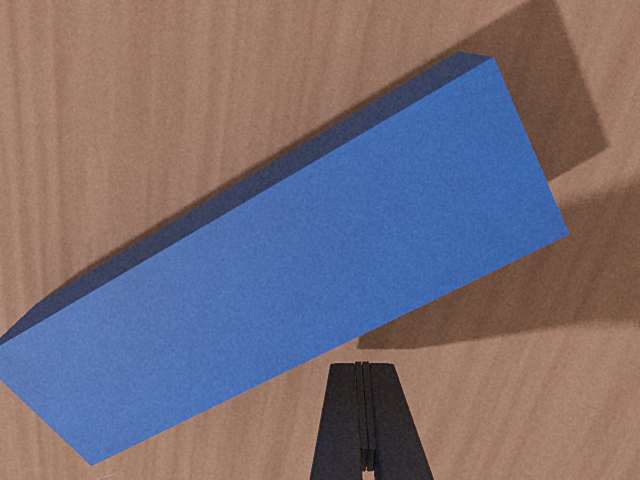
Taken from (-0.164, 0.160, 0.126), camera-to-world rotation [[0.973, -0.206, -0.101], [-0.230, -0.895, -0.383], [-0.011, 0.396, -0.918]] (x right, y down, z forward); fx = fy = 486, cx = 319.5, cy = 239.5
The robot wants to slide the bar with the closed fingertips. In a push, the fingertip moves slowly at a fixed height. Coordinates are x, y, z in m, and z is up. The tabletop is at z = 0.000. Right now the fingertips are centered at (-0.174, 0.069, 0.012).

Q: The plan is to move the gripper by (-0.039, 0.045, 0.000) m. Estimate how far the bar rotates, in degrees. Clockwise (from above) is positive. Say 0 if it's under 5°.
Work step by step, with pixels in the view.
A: The push goes from (361, 373) to (182, 262).
In the view, it goes mostly left.
The center of mass is at (261, 274).
The push's line passes below the center of mass.
Pushing left, below the center of mass, turns it clockwise.
Answer: 32
